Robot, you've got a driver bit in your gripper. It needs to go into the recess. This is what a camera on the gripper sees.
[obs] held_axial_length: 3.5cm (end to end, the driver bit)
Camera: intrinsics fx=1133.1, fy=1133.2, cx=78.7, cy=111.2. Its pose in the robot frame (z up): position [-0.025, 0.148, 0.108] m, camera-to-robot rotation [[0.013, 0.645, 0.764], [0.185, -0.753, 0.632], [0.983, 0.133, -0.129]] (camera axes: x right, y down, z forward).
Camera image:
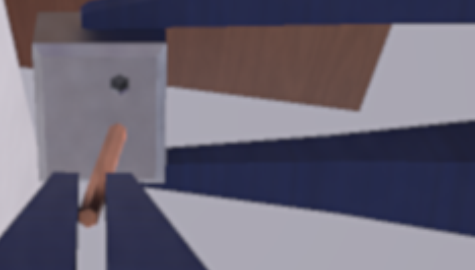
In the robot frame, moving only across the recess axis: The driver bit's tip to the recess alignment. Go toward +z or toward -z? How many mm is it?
0 mm
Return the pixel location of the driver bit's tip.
(117, 131)
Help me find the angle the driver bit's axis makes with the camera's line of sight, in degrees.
20
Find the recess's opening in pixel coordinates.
(119, 84)
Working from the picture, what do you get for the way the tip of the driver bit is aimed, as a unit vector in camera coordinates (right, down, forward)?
[0.15, -0.31, 0.94]
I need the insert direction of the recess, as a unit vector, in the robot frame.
[0.36, 0.92, -0.14]
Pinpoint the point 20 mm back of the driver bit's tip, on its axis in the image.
(102, 177)
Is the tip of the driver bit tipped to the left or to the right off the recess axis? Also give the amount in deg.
6 deg right
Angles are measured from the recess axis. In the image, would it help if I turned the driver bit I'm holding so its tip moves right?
No
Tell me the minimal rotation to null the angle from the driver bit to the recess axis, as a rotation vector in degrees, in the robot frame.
[-6, 4, 10]
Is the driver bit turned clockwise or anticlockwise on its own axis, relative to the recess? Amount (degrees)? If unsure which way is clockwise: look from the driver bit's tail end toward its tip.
Unclear from this view: probably between 12 deg clockwise and 19 deg anticlockwise. A closer look or another angle would help.
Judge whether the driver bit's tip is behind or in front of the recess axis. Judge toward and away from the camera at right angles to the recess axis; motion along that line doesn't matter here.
in front
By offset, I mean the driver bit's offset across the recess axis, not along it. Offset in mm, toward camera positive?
4 mm
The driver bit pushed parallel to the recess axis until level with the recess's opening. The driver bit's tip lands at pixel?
(119, 62)
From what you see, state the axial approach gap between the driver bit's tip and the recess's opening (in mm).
25
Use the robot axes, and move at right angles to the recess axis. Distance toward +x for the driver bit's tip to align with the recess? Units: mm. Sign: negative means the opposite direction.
4
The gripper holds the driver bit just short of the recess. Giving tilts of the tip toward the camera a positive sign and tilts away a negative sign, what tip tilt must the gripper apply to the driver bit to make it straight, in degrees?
+10°
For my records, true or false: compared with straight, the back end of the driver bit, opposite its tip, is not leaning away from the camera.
True
